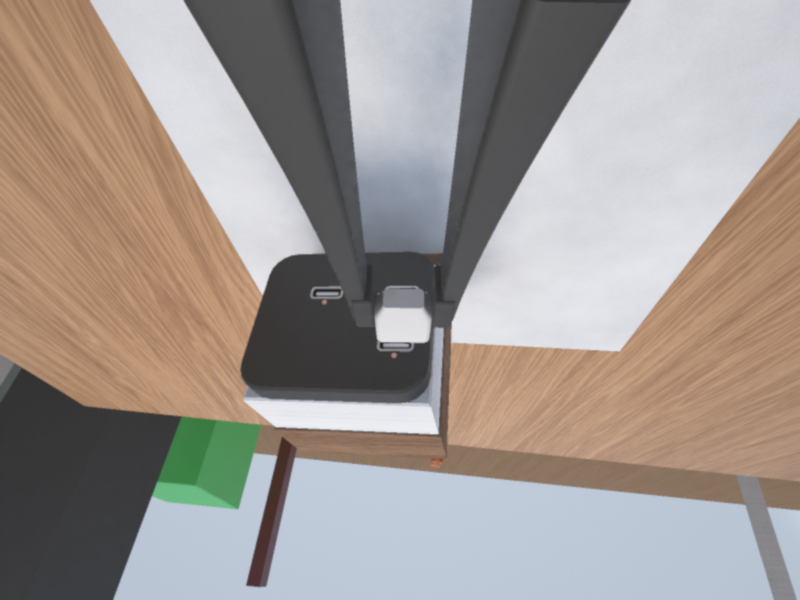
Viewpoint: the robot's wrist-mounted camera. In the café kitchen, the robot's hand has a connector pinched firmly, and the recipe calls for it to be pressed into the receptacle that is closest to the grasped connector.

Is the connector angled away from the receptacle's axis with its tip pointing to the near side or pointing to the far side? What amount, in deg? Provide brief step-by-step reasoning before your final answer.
Tip at (403, 337)
30 mm back along its center line: (403, 299)
If it were straight, that would be at (388, 290)
The difference has a component of 12.0 px to the near side
At about 2.66 px/mm, that's 12.0 / 2.66 = 4.5 mm
Its tail end leans asin(4.5 / 30) = 9° that way, so its tip points to the far side
Answer: Far side, 9°

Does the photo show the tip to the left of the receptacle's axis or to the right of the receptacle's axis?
Right

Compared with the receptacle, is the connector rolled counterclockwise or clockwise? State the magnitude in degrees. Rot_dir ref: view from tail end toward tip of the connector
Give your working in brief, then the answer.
Across its tip, its midline runs from (386, 337) to (420, 337)
Matched to the receptacle, that would run from (386, 335) to (420, 338)
So it's rolled about 4° counterclockwise
Answer: Counterclockwise, 4°

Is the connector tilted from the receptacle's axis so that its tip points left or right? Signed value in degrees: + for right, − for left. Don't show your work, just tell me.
-7

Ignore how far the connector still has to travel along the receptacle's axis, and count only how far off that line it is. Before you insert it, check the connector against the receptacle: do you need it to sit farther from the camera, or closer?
Farther

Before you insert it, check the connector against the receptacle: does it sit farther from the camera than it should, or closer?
Closer
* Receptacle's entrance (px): (395, 344)
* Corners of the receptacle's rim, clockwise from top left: (380, 338), (412, 339), (411, 349), (379, 348)

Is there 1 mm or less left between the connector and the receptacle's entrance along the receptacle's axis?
No
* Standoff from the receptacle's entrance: 11.7 mm
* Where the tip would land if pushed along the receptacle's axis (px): (407, 351)
